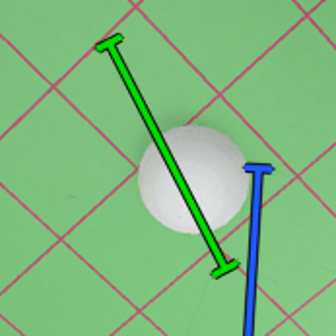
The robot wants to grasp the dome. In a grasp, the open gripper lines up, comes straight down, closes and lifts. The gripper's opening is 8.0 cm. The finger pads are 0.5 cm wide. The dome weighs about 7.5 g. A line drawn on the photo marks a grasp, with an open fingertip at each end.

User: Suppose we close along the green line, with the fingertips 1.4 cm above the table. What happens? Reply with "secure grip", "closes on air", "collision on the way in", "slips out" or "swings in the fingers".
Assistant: slips out
